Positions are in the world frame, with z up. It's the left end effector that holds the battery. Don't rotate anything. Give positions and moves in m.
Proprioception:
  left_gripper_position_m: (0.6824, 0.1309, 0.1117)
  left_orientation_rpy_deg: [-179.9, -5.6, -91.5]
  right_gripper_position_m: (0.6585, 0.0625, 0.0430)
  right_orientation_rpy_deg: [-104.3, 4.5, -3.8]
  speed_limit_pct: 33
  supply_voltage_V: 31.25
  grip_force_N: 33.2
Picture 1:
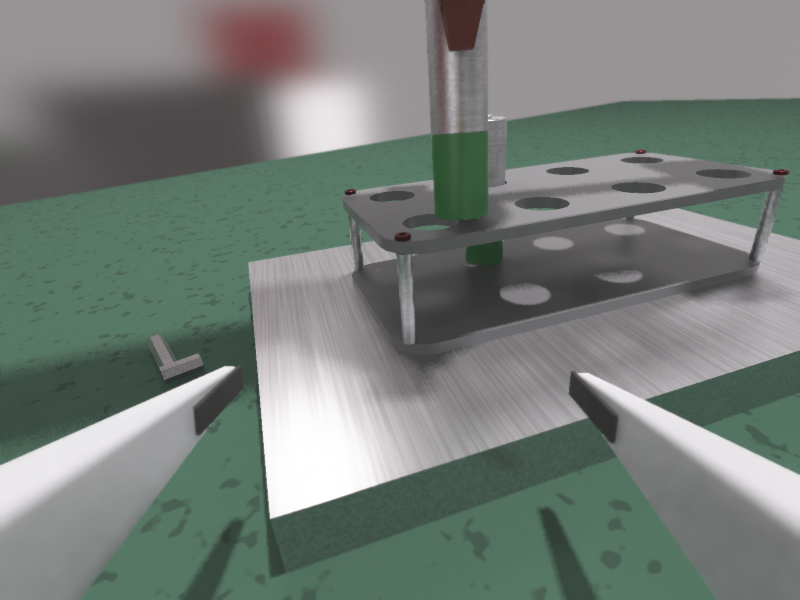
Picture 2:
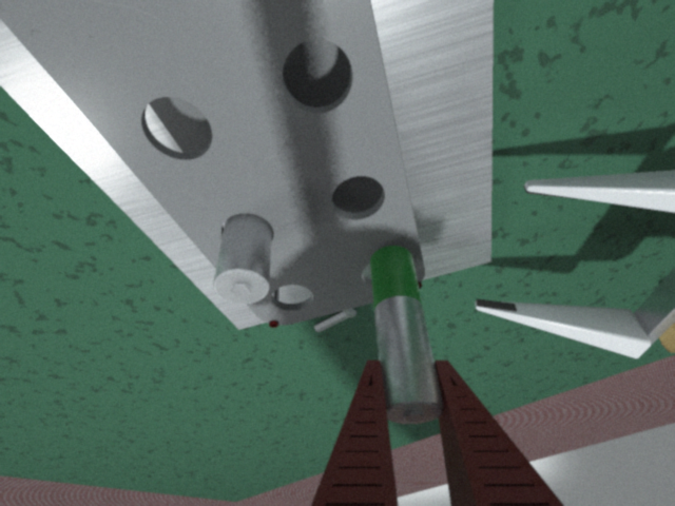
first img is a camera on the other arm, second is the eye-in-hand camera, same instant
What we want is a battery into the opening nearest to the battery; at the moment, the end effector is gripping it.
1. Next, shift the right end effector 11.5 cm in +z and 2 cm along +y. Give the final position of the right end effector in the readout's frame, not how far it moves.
(0.6585, 0.0825, 0.1580)
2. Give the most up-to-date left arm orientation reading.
[-179.9, -5.6, -91.5]
